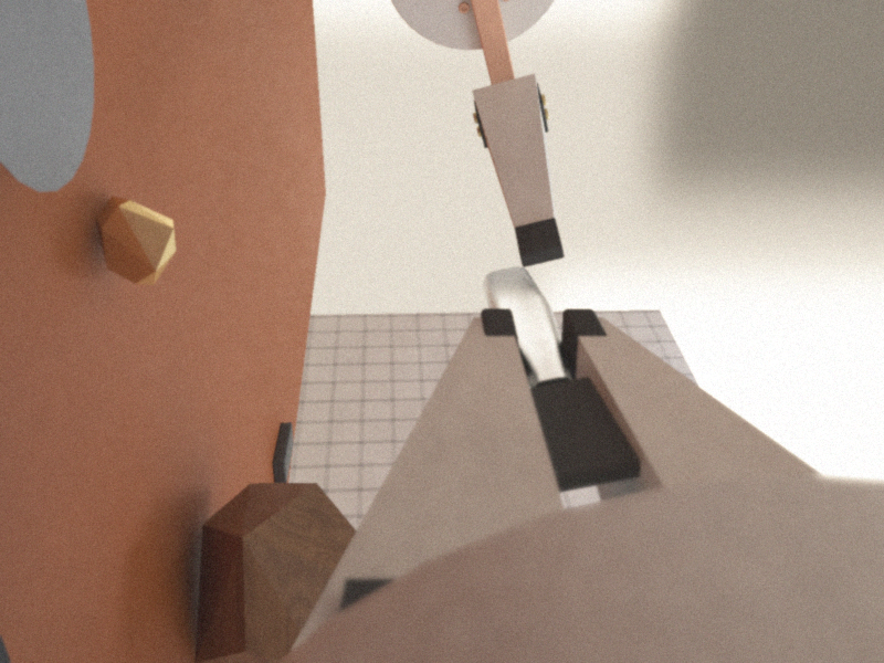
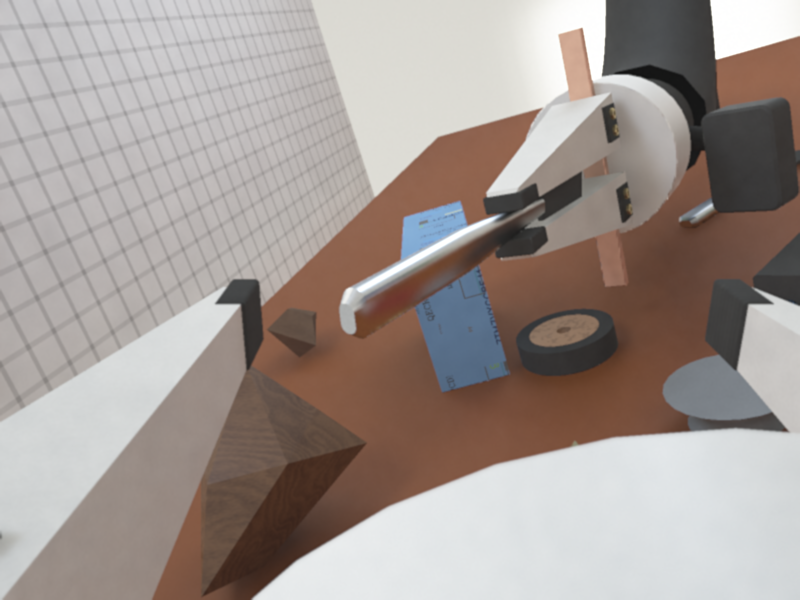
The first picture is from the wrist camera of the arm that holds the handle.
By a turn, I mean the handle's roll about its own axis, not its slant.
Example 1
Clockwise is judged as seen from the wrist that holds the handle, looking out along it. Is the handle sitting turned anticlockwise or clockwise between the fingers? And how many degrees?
Anticlockwise, 12°

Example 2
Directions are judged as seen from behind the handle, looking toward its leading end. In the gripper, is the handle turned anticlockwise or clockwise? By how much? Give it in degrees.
Anticlockwise, 12°

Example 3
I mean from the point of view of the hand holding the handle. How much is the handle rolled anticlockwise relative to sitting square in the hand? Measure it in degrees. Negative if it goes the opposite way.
12

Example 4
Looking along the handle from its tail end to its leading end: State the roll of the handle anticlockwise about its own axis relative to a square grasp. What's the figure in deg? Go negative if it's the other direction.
12
